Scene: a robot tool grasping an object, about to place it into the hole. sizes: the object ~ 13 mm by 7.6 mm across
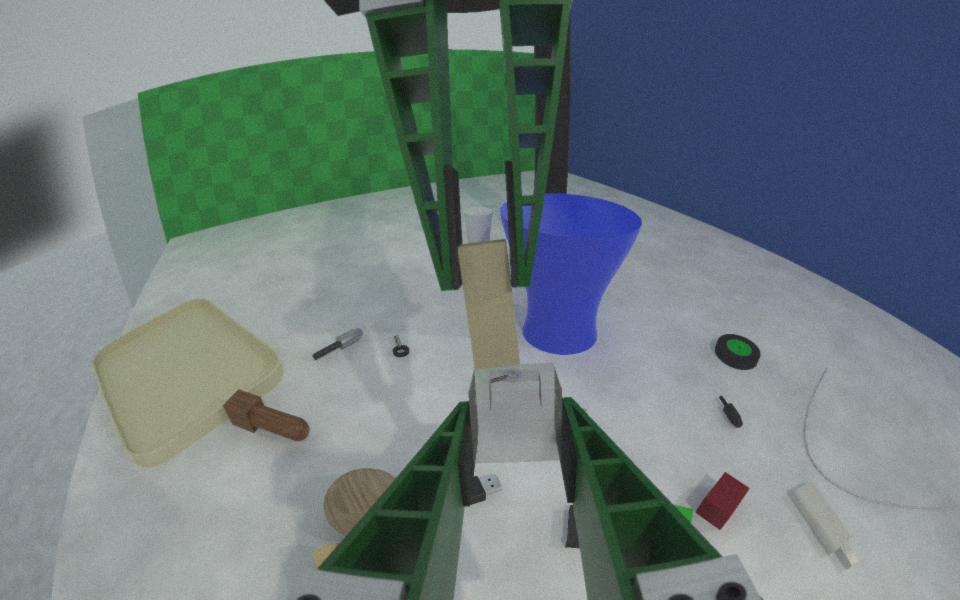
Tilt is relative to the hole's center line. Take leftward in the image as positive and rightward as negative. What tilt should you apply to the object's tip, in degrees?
4°
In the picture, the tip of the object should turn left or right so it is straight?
left
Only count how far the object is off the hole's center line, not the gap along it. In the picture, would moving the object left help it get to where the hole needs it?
No
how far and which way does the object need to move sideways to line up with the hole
4.8 mm right
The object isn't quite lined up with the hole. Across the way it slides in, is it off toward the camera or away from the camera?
away
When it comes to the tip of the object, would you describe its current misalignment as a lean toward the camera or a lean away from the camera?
Away
